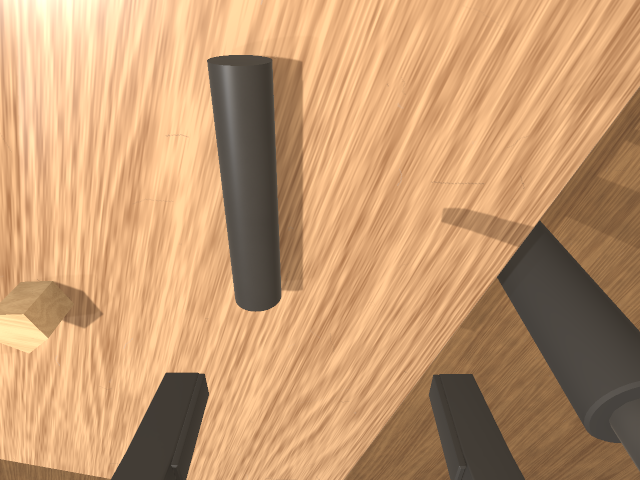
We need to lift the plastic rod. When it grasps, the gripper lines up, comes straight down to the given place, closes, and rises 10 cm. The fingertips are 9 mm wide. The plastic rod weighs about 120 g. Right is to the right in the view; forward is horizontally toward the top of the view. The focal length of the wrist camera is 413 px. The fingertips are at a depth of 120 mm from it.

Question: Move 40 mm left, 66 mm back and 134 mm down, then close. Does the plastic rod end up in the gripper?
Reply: No.
